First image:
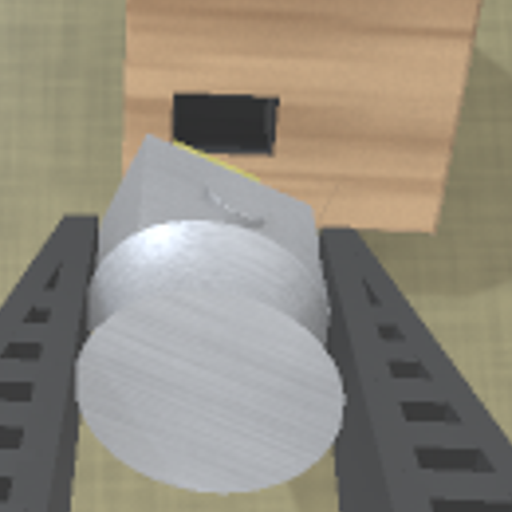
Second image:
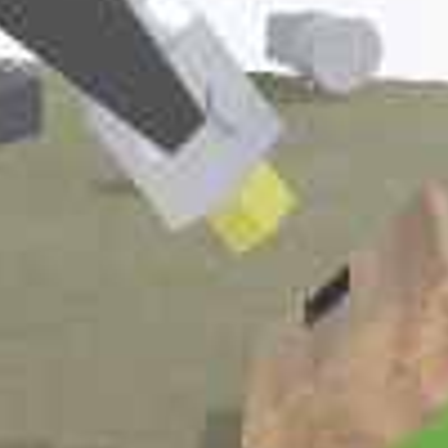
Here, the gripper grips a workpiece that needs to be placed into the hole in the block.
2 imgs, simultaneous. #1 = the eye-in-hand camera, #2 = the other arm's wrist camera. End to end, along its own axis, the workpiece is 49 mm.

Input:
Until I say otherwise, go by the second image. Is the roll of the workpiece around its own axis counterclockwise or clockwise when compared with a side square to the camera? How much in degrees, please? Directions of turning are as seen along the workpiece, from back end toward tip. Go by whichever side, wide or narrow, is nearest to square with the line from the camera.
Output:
Clockwise, 34°

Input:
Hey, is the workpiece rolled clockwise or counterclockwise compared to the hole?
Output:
Clockwise

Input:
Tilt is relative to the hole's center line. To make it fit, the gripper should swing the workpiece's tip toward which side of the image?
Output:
Right

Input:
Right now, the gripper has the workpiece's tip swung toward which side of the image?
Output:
Left

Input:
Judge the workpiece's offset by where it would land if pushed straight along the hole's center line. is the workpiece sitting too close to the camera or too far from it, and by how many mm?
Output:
too far from the camera, 3 mm

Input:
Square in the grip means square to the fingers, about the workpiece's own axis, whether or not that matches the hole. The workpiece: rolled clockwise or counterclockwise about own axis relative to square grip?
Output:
Clockwise

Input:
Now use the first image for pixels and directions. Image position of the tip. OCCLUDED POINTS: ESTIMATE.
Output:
(204, 179)

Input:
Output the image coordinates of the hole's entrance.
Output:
(223, 124)

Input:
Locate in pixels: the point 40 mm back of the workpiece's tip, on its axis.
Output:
(208, 342)

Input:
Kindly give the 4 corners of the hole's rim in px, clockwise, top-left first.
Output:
(177, 96), (274, 100), (268, 152), (175, 148)

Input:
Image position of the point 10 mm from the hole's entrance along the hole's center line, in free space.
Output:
(225, 157)

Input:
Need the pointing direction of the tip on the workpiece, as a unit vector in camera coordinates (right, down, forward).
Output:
[0.03, -0.42, 0.91]

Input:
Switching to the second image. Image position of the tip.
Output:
(266, 228)

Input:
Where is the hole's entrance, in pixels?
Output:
(326, 297)

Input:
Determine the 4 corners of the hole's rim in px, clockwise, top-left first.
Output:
(308, 301), (346, 268), (345, 293), (306, 328)

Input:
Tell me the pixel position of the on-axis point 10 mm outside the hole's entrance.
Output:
(289, 256)

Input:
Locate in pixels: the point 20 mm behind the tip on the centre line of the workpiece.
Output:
(196, 135)

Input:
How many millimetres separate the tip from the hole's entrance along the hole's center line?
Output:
16 mm

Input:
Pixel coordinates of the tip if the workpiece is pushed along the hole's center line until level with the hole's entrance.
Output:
(326, 293)

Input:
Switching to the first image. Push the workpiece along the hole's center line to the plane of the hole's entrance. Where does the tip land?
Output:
(203, 124)

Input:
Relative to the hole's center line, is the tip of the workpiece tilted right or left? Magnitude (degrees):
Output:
0°

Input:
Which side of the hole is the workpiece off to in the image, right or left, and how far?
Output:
Left, 3 mm
